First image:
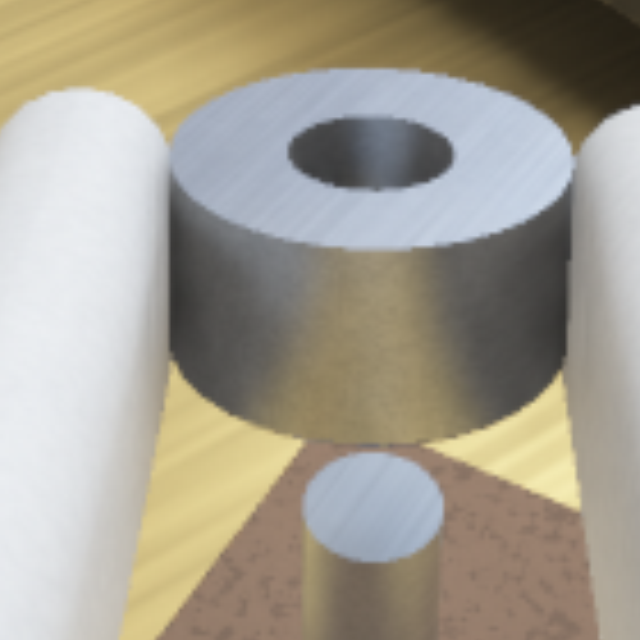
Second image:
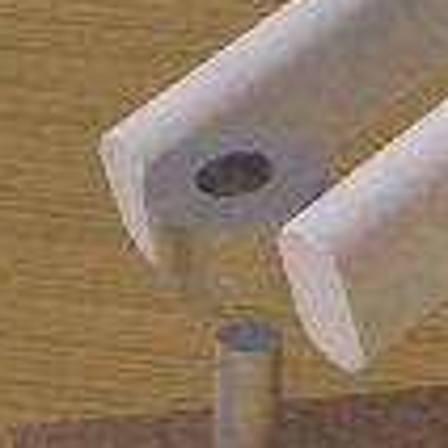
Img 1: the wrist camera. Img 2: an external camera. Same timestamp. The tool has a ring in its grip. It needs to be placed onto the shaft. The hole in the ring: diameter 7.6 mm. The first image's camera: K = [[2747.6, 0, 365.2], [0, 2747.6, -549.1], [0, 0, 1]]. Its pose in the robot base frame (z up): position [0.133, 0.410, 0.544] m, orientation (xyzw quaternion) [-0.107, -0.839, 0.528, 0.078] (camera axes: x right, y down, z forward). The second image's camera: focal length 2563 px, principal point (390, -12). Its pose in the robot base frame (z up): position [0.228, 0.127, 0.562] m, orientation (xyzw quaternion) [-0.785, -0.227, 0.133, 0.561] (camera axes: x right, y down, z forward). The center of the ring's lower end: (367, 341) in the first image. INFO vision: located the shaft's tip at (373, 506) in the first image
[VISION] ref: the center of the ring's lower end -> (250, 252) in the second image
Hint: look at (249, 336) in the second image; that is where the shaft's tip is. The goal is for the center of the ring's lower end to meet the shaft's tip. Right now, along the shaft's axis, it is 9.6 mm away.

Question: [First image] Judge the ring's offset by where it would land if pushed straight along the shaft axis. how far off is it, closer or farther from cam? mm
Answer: farther, 0.6 mm

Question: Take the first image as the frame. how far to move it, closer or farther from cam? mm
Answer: closer, 0.6 mm

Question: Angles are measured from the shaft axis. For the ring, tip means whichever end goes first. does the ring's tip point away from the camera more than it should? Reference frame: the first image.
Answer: no

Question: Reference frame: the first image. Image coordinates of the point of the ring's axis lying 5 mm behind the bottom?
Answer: (369, 240)

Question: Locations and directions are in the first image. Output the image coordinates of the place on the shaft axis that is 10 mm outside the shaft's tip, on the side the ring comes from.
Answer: (377, 343)

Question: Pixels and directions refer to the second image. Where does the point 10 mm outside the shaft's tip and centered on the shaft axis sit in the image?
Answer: (252, 245)

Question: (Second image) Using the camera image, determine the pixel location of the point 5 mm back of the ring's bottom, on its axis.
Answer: (242, 210)

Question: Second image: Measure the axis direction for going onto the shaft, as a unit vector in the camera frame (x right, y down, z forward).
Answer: [-0.05, 0.94, 0.34]

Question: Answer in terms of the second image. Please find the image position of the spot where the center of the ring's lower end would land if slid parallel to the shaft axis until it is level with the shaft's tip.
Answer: (247, 339)

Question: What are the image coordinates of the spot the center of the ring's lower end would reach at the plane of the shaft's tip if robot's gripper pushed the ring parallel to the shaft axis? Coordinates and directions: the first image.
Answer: (364, 495)

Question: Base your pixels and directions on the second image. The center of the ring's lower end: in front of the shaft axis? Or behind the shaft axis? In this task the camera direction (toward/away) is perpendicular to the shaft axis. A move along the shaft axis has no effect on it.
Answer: In front
